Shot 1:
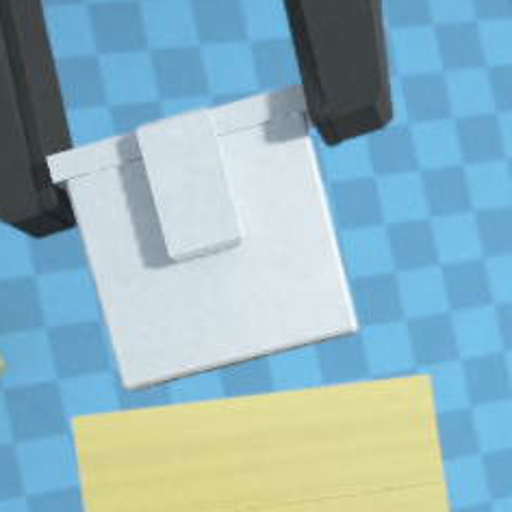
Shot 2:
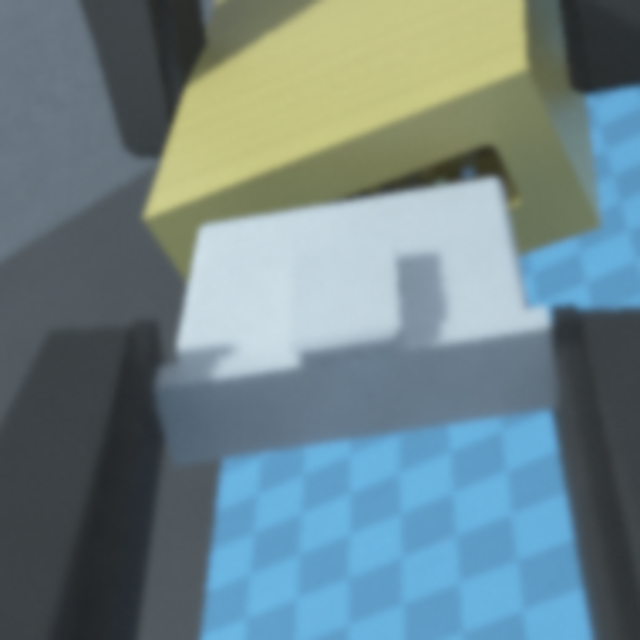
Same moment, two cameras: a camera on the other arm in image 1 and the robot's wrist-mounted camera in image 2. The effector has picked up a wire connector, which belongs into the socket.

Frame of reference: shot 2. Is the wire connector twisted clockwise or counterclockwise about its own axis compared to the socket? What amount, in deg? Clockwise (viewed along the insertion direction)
16 deg clockwise
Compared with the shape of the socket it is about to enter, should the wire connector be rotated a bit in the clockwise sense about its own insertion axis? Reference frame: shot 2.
No
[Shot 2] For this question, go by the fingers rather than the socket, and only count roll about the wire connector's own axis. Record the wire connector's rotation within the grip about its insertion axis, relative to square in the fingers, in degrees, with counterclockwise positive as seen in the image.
+8°
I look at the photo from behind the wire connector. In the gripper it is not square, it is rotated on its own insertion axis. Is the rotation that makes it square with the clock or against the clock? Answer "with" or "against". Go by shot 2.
with
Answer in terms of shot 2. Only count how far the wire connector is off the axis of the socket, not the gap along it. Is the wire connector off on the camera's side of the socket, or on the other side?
the camera's side
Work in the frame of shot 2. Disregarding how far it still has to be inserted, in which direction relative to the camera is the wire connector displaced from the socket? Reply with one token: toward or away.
toward
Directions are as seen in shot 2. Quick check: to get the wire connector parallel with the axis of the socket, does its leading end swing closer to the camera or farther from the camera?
Closer
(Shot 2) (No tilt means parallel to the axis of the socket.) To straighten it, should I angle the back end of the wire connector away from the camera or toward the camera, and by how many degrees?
Away from the camera, 8 degrees
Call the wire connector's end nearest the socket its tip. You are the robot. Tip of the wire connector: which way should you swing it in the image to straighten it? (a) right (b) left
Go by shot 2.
a
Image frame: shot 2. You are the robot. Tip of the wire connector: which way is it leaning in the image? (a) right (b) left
b
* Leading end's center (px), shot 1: (242, 361)
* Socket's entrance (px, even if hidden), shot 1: (246, 405)
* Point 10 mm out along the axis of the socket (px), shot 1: (228, 285)
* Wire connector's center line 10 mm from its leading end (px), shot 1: (209, 237)
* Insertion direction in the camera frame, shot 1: [0.14, 0.99, -0.01]
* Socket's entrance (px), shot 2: (370, 223)
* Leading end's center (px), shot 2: (355, 231)
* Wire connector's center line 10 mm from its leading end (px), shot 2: (356, 313)
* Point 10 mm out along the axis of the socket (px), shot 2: (360, 318)
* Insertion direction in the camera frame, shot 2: [0.06, -0.60, 0.80]
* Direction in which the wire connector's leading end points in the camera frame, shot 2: [-0.02, -0.49, 0.87]
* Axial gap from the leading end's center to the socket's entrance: 3.3 mm
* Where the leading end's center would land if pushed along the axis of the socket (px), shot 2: (358, 201)
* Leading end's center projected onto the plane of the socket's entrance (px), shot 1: (248, 402)
